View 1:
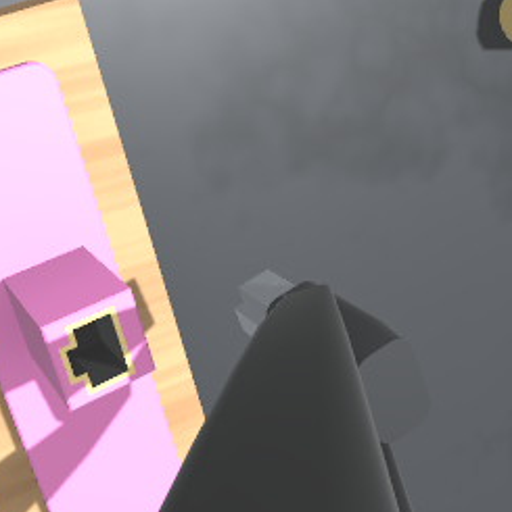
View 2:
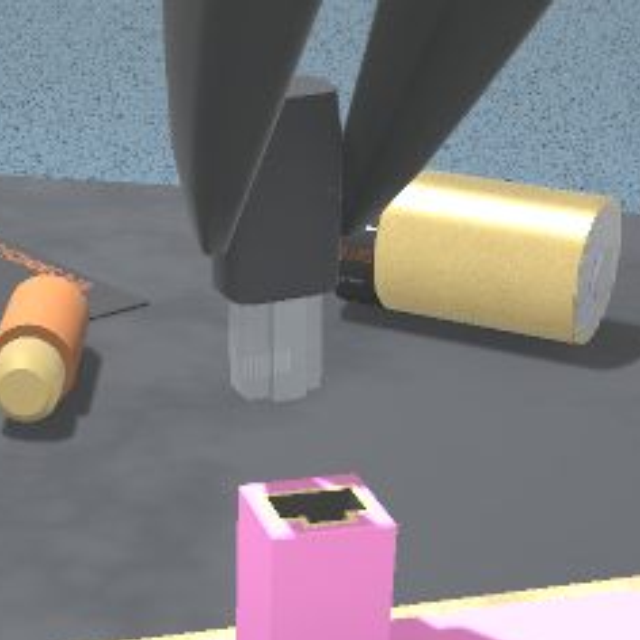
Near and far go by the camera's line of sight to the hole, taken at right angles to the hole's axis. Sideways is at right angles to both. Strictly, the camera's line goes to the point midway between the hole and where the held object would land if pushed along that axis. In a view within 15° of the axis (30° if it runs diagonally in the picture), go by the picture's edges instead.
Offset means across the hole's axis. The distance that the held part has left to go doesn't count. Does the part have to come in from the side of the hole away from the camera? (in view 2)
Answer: Yes

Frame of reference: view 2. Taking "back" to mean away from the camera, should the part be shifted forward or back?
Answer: forward

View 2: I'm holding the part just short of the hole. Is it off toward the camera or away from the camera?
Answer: It's off away from the camera.

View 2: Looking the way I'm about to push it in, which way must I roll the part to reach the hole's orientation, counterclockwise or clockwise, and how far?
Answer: Clockwise, 7°.

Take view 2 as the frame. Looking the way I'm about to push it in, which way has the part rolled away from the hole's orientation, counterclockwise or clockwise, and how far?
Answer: Counterclockwise, 7°.

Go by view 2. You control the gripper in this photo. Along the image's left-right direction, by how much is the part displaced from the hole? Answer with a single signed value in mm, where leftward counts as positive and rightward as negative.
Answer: +6.3 mm
